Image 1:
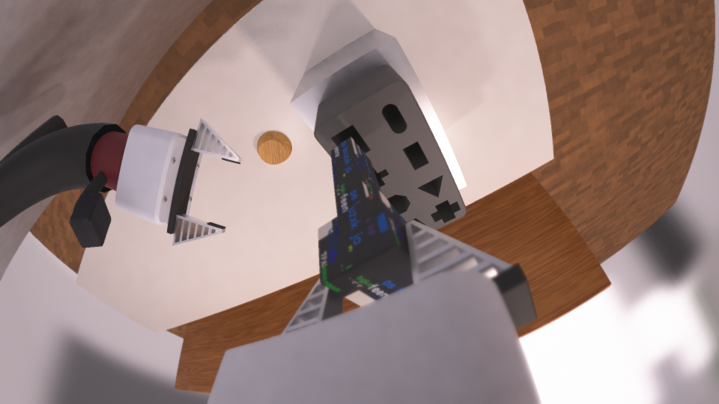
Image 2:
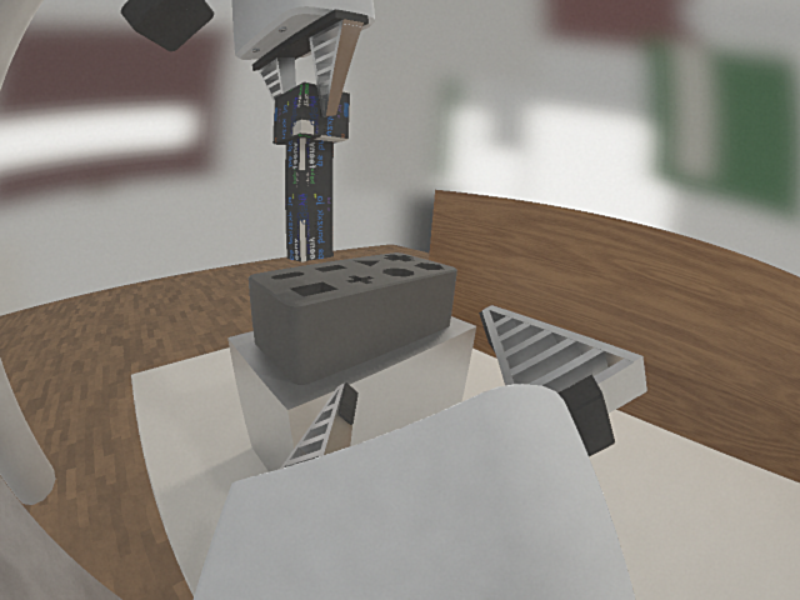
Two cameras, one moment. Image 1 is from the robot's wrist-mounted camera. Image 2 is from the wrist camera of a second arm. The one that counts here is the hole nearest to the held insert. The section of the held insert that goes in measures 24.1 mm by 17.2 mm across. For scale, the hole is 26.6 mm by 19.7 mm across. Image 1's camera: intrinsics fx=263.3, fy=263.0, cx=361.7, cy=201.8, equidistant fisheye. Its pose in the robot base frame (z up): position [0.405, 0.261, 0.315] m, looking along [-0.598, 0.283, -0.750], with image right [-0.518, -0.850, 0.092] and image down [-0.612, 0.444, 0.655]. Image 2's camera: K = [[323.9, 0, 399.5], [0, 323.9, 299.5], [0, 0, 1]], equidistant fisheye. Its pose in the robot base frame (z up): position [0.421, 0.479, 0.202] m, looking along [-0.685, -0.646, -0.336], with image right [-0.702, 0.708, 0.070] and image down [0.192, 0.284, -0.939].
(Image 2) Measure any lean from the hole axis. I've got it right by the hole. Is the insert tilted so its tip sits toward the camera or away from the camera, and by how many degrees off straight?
Tip toward the camera, 3°
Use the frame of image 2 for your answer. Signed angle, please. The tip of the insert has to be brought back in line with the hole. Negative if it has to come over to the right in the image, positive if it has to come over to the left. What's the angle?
2°
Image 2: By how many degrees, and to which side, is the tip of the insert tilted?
2° to the right
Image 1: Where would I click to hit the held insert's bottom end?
[350, 155]
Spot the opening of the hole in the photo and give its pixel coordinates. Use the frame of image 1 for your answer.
[351, 144]
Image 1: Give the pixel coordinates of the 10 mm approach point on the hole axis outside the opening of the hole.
[351, 150]
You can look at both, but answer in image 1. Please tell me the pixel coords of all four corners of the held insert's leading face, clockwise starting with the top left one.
[330, 151], [350, 136], [370, 160], [351, 173]
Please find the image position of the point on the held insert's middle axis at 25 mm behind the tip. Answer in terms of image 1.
[355, 175]
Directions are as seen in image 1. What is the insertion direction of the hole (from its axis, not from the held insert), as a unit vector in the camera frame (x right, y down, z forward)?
[-0.09, -0.65, 0.75]
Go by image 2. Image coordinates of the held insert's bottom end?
[310, 257]
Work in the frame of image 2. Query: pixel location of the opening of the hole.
[313, 288]
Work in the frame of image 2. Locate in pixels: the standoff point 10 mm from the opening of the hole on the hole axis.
[313, 274]
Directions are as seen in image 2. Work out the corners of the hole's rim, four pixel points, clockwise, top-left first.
[289, 288], [322, 281], [338, 289], [303, 296]
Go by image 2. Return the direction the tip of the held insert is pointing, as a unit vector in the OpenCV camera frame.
[-0.02, 0.95, 0.30]
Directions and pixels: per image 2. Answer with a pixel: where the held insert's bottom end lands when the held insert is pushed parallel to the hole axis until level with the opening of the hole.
[310, 289]
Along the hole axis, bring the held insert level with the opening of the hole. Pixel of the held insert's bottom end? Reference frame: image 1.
[349, 141]
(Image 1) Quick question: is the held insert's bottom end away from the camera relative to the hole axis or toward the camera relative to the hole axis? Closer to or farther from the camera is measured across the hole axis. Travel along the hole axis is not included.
toward
